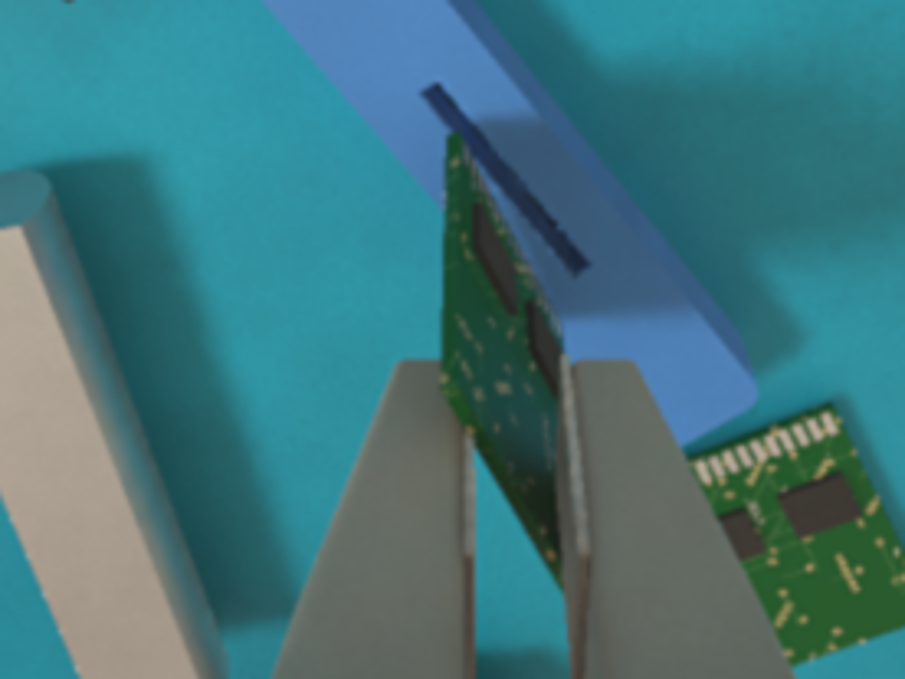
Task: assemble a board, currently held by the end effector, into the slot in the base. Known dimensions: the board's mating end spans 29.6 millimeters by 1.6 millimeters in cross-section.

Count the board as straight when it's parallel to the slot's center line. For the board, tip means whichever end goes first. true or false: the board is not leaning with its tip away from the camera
true

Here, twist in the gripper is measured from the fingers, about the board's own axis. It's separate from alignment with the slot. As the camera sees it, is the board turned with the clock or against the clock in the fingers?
against

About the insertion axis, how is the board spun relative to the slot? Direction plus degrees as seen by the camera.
CW 11°

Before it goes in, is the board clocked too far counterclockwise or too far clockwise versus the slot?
clockwise

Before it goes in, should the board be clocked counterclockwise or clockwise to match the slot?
counterclockwise

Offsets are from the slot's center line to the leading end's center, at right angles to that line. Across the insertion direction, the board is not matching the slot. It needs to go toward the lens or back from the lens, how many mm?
Toward the lens, 5.5 mm.

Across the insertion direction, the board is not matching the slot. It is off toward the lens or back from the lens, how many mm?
Back from the lens, 5.5 mm.

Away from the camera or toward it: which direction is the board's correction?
Toward the camera.
